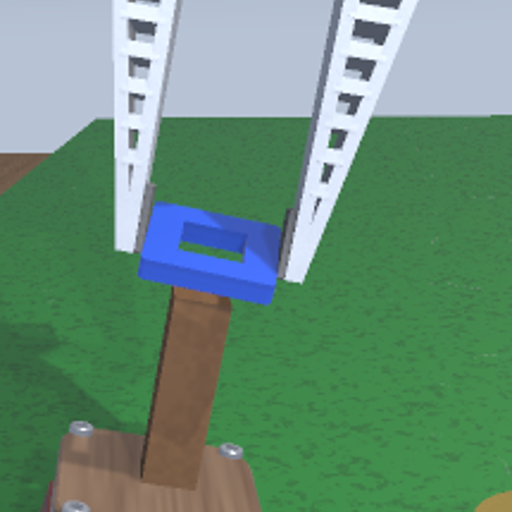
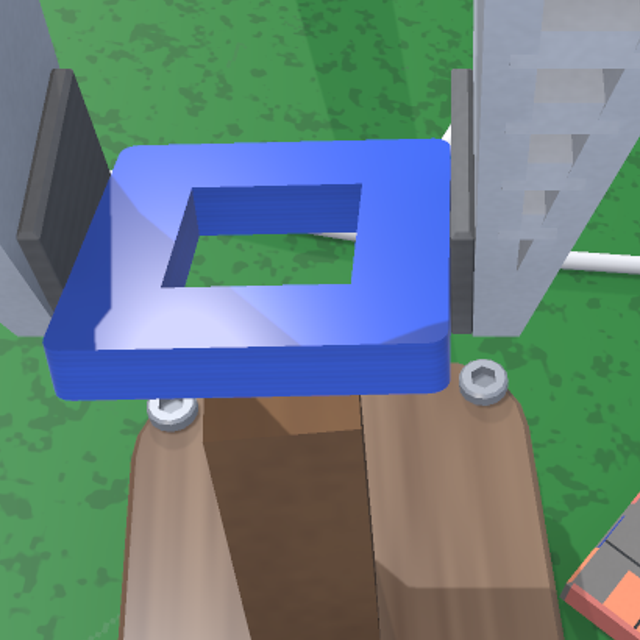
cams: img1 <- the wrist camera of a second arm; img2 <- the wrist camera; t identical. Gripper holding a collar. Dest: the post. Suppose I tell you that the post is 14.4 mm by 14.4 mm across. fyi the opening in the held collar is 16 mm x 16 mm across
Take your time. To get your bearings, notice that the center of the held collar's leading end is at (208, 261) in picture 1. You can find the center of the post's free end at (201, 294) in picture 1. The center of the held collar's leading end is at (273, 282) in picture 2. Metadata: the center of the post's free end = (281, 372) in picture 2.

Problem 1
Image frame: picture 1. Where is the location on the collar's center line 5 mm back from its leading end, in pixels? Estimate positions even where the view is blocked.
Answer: (213, 243)
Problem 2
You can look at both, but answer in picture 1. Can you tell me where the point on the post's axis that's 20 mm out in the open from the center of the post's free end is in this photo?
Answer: (217, 215)
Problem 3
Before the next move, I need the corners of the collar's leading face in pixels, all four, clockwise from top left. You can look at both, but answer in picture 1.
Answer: (152, 219), (276, 245), (270, 306), (136, 278)
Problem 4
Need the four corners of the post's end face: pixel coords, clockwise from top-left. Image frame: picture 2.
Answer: (206, 318), (353, 307), (361, 429), (202, 442)
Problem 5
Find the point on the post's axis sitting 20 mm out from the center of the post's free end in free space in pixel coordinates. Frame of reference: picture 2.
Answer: (258, 228)
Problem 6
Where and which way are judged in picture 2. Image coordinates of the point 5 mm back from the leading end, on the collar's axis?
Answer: (267, 236)
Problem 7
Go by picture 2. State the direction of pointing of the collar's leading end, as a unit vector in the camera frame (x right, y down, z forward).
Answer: [0.03, 0.83, 0.55]
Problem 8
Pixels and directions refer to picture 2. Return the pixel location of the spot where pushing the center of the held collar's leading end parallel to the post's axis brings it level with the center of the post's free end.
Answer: (282, 344)
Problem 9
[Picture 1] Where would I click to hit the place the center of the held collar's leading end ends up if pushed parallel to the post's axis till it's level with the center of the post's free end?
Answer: (201, 297)
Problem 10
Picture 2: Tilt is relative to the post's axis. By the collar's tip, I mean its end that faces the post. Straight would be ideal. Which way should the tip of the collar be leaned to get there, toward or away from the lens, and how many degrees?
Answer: Away from the lens, 14°
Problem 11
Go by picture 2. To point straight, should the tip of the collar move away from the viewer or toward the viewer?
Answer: away
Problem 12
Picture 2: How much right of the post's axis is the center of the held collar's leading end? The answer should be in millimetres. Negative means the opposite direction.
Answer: 1
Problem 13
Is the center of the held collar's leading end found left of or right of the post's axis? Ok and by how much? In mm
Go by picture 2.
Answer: Right, 1 mm
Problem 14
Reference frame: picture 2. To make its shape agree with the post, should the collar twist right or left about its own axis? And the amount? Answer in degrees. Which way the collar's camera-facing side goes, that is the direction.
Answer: Right, 6 degrees
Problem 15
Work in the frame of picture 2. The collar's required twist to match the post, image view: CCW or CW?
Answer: CCW
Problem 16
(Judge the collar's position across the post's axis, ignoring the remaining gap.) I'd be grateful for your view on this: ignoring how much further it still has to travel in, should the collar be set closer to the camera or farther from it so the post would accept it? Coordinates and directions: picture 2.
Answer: closer
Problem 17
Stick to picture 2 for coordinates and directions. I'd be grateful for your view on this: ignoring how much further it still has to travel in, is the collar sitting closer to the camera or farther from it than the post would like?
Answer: farther
